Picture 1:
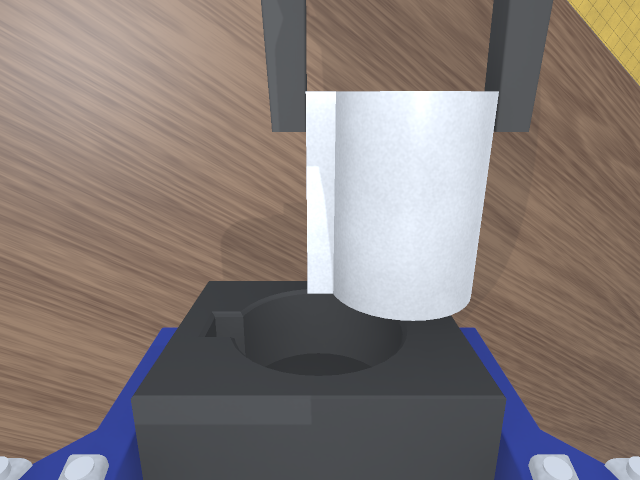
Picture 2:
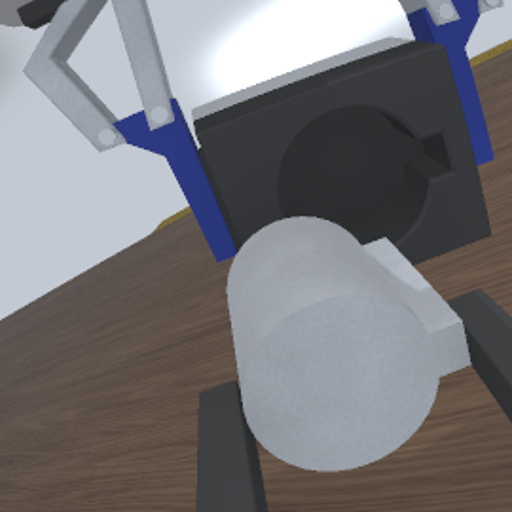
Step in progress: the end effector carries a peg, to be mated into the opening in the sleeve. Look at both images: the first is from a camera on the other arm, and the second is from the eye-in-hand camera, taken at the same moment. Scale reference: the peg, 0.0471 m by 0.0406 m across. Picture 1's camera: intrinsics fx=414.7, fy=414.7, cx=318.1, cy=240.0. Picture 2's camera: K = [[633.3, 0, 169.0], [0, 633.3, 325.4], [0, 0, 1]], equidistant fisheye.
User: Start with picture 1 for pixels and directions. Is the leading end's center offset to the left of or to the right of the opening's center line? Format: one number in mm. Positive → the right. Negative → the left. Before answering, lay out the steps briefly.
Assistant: Leading end at (398, 285), opening at (318, 323)
Gap along the axis ≈ 1.1 mm
Pushed straight in, it lands at (398, 288)
Its miss has a component of 77.8 px to the right
Scale that way ≈ 3.69 px/mm
Offset = 77.8 / 3.69 = 21.1 mm
Final answer: 21.1
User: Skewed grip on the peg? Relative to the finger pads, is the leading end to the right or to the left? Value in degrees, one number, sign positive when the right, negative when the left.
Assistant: 0
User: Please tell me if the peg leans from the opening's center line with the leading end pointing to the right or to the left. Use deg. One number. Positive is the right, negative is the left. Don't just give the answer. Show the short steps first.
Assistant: Leading end at (398, 285)
50 mm back along its center line: (411, 108)
If it were straight, that would be at (409, 108)
The difference has a component of 1.1 px to the right
At about 3.93 px/mm, that's 1.1 / 3.93 = 0.3 mm
Its tail end leans asin(0.3 / 50) = 0° that way
Final answer: 0
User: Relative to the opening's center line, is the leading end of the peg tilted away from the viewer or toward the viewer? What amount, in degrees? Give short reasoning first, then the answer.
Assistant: If it were straight, the peg would be seen about 67° from end-on
It's seen about 65° from end-on
Its tail end leans 67 - 65 = 2° toward the viewer, so its leading end points away from the viewer
Final answer: 2° away
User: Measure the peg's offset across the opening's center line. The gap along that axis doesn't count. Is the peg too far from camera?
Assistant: Yes
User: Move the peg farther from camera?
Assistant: No
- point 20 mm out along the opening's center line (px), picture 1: (318, 246)
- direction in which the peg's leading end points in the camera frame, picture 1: [0.00, 0.94, 0.33]
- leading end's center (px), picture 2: (300, 288)
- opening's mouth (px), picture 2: (357, 186)
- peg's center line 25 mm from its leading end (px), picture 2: (317, 327)
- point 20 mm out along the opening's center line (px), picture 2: (380, 208)
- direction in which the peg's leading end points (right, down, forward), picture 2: [0.03, -0.43, 0.90]
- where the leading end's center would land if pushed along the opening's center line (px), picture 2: (299, 286)
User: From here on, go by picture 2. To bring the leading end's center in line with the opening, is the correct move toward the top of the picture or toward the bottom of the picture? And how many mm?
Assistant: 29.1 mm up
